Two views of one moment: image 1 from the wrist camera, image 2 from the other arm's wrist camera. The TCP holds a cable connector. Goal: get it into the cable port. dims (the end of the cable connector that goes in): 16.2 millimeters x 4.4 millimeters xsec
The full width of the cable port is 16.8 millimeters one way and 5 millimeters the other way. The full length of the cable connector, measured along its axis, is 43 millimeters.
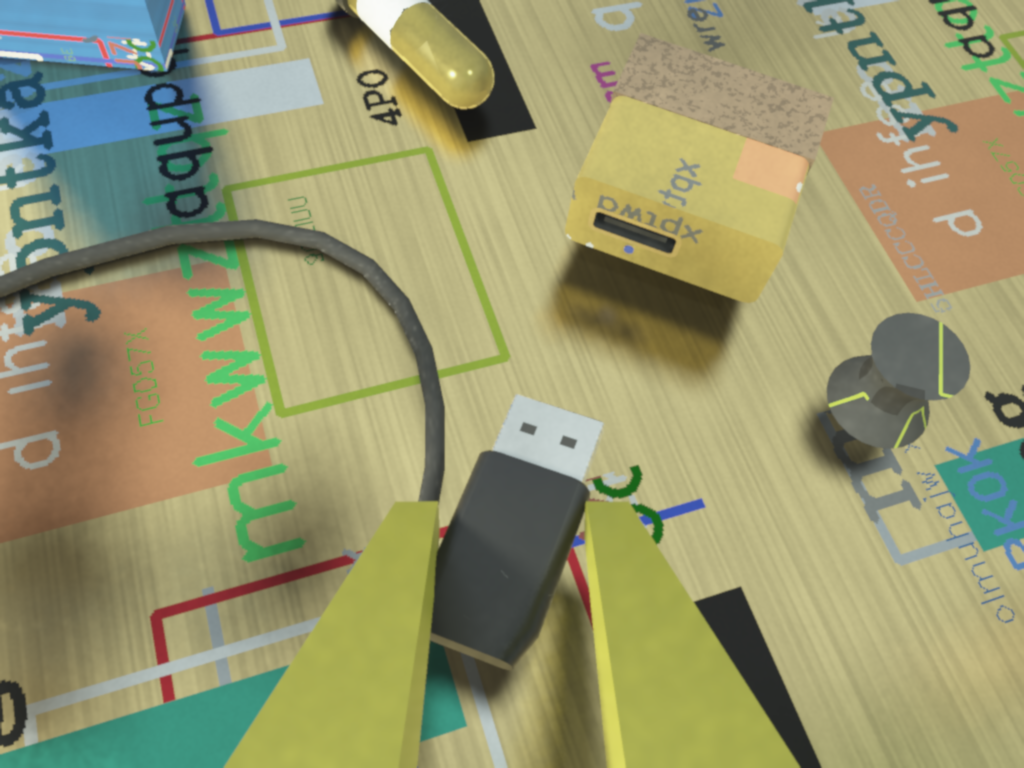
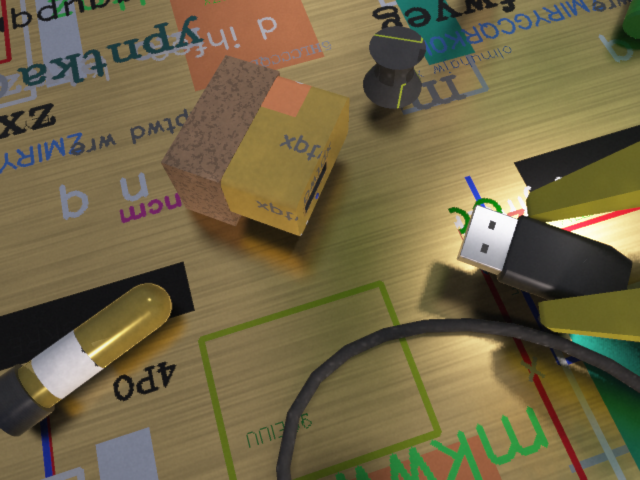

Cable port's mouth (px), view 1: x=634, y=232
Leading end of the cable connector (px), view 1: x=559, y=412
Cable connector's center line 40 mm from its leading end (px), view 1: x=471, y=632
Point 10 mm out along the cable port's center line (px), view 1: x=618, y=270
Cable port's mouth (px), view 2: x=316, y=187
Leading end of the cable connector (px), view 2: x=466, y=232
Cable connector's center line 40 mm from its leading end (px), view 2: x=610, y=283
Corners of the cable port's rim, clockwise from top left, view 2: x=326, y=160, x=326, y=168, x=305, y=214, x=304, y=206
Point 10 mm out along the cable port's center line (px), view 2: x=347, y=197
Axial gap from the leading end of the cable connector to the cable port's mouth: 45.1 mm
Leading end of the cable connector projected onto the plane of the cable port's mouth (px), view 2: x=315, y=181
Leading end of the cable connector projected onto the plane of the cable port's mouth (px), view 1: x=637, y=221
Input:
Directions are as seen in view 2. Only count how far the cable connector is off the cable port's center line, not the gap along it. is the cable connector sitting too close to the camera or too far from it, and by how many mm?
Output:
too close to the camera, 3.2 mm
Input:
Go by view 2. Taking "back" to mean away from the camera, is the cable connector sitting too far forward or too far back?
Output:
too far forward
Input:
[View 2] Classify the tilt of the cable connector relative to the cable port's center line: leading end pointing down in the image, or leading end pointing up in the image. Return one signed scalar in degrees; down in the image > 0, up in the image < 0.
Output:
-1
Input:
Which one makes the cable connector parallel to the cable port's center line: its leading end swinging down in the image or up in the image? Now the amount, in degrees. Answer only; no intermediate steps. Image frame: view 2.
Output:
Down, 1 degree
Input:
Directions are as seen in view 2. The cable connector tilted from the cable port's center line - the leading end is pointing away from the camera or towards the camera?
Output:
Towards
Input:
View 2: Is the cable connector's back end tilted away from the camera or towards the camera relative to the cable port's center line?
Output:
Away
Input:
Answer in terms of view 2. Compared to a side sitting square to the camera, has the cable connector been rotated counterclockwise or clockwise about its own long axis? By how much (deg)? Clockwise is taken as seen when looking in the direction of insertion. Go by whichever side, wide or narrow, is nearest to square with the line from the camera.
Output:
Clockwise, 22 degrees
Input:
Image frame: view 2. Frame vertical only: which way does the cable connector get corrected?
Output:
Toward the bottom
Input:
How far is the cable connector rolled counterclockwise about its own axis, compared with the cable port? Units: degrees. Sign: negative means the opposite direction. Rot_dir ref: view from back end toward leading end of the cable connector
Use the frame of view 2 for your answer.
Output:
6
